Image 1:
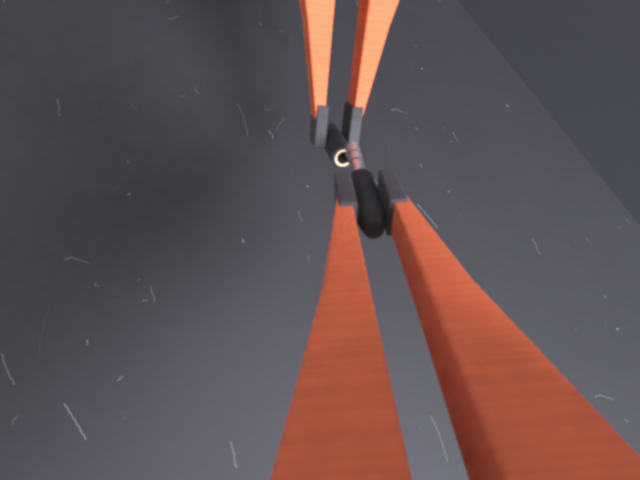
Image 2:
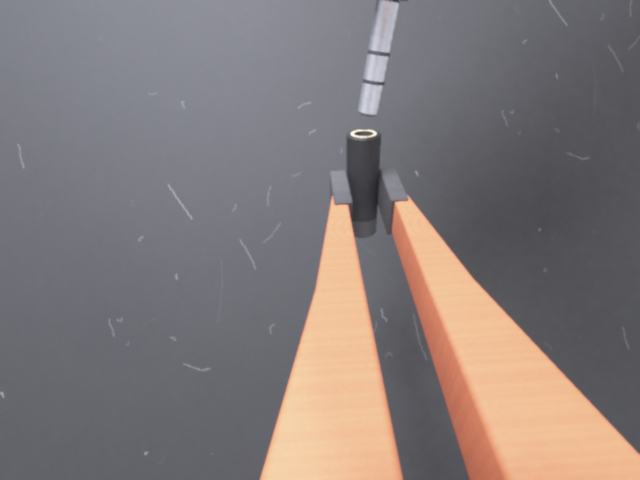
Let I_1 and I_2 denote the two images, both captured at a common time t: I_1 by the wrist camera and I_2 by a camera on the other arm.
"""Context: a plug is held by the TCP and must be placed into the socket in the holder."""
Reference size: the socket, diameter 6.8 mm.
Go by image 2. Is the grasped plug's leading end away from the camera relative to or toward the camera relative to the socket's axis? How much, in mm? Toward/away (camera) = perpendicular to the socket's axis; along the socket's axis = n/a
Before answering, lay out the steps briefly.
Image 2: leading end at (367, 115), socket at (363, 133)
Image 1: leading end at (351, 147), socket at (343, 157)
Let g be the gap along the axis, d the offset away from image 2's camera, and s the offset to the right in image 2
s ≈ 1.1 mm
In image 2 it looks 5.3 mm out along the axis: 0.96 g + 0.29 d = 5.3
In image 1 it looks 5.7 mm across the axis (right is positive): -0.72 d - 0.69 s = 5.7
Solving: g = 8.2 mm, d = -9.0 mm
Answer: toward, 9.0 mm

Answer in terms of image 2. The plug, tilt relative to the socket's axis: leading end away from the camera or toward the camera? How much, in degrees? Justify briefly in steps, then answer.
If it were straight, the plug would be seen about 76° from end-on
It's seen about 80° from end-on
Its tail end leans 80 - 76 = 4° away from the camera, so its leading end points toward the camera
Answer: toward, 4°

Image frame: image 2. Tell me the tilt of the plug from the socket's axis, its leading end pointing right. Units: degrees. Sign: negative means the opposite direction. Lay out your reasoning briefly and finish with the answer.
Leading end at (367, 115)
20 mm back along its center line: (381, 40)
If it were straight, that would be at (369, 40)
The difference has a component of 11.6 px right
At about 3.67 px/mm, that's 11.6 / 3.67 = 3.2 mm
Its tail end leans asin(3.2 / 20) = 9° that way, so its leading end points left
Answer: -9

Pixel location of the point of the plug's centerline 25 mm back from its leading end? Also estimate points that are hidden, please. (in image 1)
(358, 173)

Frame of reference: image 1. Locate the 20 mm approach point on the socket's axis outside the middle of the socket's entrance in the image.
(355, 176)

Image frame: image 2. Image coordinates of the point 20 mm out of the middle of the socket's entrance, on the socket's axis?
(365, 68)

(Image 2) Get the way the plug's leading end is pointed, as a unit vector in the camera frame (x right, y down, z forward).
[-0.12, 0.85, 0.51]

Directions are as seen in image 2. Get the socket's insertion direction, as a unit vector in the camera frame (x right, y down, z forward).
[0.04, 0.84, 0.55]

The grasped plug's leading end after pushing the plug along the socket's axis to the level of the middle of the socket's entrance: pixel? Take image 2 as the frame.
(366, 142)

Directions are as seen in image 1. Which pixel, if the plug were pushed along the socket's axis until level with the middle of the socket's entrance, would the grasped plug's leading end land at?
(346, 140)
